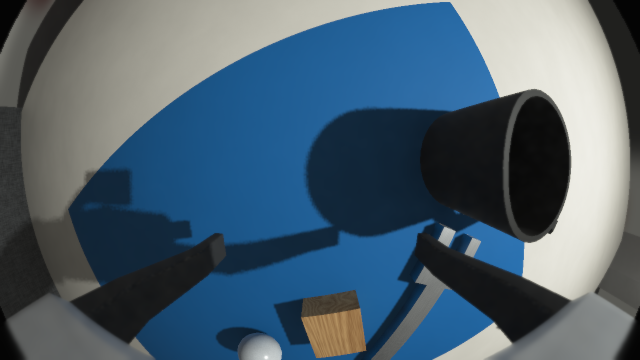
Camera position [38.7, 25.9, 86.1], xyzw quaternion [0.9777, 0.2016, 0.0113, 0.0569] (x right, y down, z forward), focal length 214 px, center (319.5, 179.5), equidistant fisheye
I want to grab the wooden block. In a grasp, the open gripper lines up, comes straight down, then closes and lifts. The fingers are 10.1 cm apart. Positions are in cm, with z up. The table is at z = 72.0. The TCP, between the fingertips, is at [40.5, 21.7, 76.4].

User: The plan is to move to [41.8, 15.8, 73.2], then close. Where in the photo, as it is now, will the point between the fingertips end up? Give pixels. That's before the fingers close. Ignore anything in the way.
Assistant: [303, 301]

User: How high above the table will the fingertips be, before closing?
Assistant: 1.2 cm

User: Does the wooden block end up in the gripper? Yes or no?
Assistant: No

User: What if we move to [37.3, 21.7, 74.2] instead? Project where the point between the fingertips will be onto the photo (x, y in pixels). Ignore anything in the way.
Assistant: [269, 212]

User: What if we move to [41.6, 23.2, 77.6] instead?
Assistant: [356, 240]
